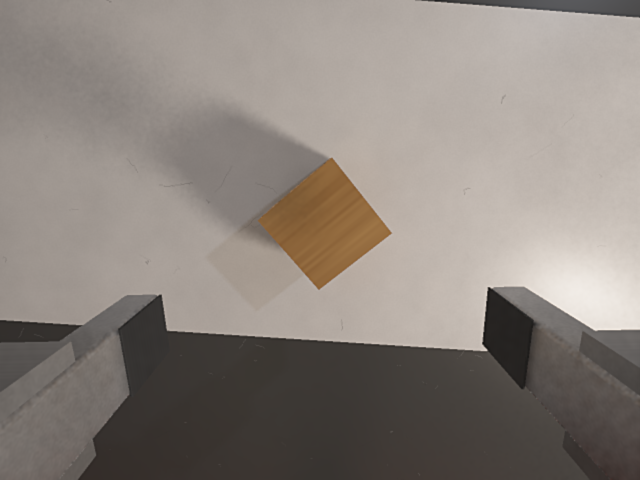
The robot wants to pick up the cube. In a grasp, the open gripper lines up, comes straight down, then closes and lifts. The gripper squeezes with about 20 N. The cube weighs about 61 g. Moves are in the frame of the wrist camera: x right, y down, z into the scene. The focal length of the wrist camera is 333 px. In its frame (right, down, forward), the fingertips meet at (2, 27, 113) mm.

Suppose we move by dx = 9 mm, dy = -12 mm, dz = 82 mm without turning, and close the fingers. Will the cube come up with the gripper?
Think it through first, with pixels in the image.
Open fingertips: (245, 267) and (430, 263)
Their height above the table: 21 mm
Way in: clear.
The fingers overlap it by 26 mm from their tips.
They meet a corner or a slope.
That's too steep for friction to hold.
Answer: No.
